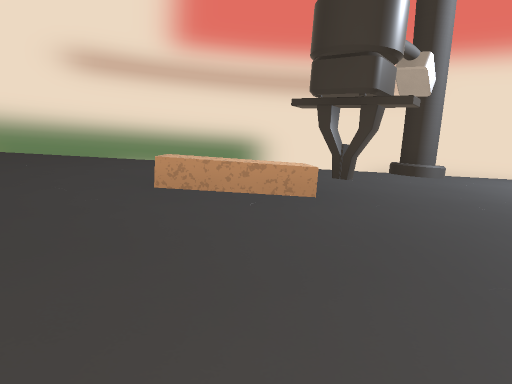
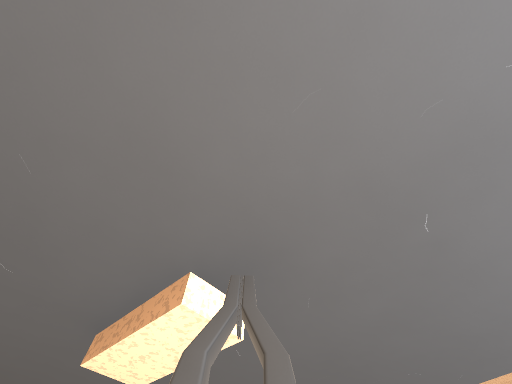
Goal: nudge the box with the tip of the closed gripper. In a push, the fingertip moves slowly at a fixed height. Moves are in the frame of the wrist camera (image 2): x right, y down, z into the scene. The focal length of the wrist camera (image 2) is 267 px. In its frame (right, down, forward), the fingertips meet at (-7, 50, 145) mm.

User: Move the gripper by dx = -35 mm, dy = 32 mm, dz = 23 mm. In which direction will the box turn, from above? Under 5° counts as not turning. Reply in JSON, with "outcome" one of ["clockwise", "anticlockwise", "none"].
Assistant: {"outcome": "none"}
